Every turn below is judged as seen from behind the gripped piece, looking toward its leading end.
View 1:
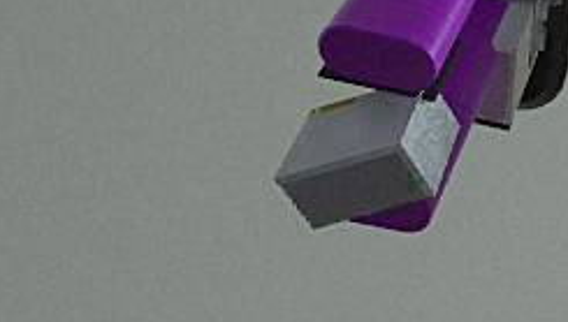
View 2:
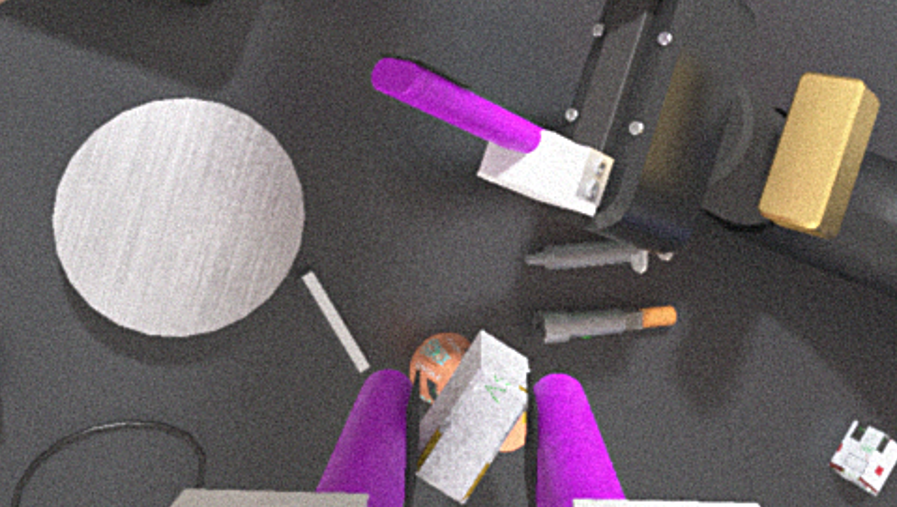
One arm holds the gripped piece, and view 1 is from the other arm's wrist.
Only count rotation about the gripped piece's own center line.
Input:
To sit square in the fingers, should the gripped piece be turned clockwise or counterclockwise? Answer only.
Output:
counterclockwise
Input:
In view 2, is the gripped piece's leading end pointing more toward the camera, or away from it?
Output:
away
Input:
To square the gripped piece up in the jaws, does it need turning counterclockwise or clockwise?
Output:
counterclockwise
